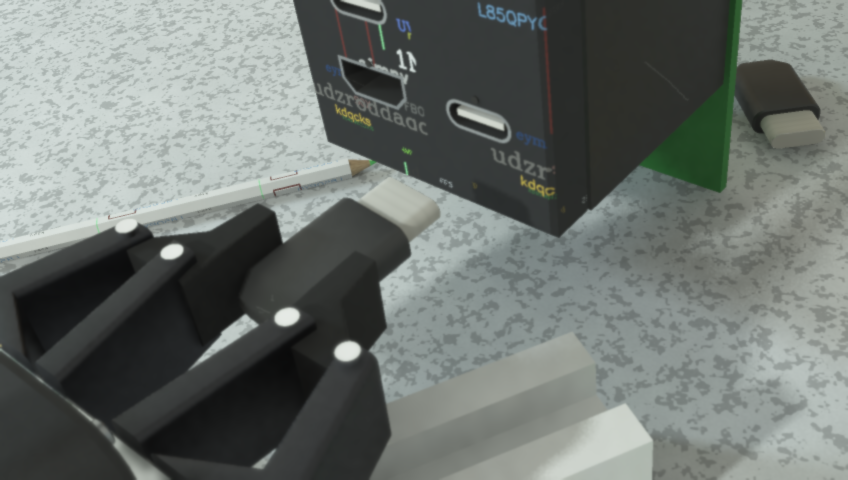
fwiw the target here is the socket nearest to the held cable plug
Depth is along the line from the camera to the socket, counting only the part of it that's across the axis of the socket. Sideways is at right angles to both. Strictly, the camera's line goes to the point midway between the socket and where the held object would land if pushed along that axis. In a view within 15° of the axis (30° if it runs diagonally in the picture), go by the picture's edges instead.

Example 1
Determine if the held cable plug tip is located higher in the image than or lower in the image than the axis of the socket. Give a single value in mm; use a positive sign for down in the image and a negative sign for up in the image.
4.5
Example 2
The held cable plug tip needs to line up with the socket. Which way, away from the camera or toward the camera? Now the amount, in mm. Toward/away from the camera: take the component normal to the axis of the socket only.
toward, 4.7 mm
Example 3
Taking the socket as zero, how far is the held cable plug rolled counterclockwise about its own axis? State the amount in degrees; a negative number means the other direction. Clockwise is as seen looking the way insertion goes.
-2
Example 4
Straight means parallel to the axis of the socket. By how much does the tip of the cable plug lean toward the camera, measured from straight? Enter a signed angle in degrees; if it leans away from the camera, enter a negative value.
5°
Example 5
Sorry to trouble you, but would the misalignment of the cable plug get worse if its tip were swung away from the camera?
No
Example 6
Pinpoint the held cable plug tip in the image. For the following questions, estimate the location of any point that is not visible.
(413, 196)
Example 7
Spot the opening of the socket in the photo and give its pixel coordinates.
(478, 120)
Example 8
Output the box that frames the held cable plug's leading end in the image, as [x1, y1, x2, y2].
[387, 176, 441, 217]
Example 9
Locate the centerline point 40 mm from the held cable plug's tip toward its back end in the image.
(279, 303)
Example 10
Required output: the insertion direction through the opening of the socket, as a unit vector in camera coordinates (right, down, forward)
[0.65, -0.56, 0.52]
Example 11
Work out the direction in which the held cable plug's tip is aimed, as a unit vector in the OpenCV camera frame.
[0.69, -0.57, 0.44]
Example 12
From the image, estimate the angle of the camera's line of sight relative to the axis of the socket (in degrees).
52°
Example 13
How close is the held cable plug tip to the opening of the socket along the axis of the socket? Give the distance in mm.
24.2 mm
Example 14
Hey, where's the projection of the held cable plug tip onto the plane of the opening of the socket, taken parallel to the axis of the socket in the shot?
(480, 143)
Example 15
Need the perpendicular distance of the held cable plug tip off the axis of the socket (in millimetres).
6.5 mm
